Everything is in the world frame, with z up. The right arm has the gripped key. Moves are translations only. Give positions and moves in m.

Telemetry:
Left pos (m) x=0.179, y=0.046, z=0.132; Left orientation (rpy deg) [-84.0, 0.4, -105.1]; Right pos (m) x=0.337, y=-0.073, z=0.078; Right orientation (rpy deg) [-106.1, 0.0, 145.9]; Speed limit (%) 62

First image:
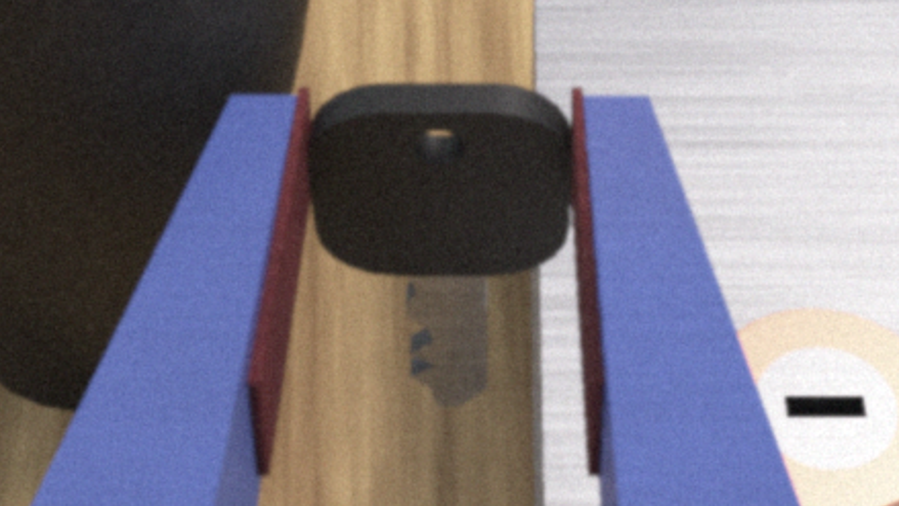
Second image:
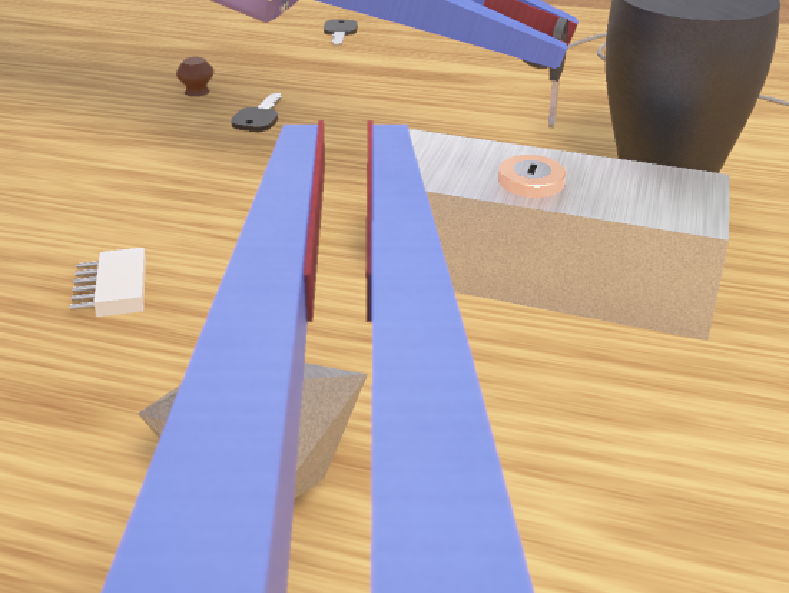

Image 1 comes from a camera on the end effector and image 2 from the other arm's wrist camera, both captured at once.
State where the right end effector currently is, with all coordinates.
x=0.337, y=-0.073, z=0.078

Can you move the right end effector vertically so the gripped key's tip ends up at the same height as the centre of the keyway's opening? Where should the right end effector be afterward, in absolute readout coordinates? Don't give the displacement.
x=0.337, y=-0.073, z=0.078
